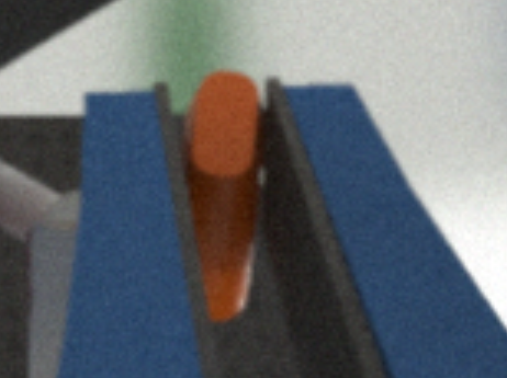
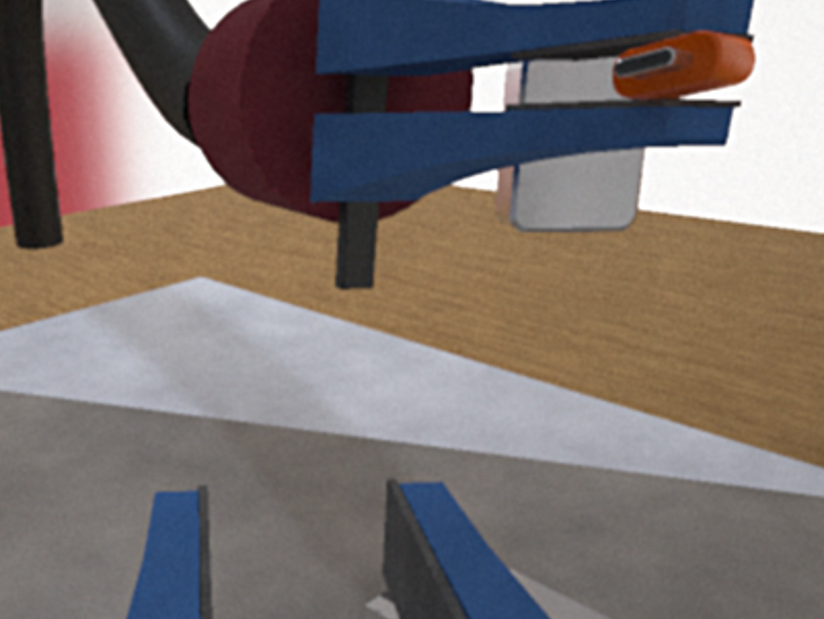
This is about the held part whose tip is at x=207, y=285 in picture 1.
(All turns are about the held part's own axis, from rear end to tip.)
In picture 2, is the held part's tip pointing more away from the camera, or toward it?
toward
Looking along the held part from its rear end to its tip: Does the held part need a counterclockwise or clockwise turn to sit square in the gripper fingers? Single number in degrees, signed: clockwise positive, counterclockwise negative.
-12
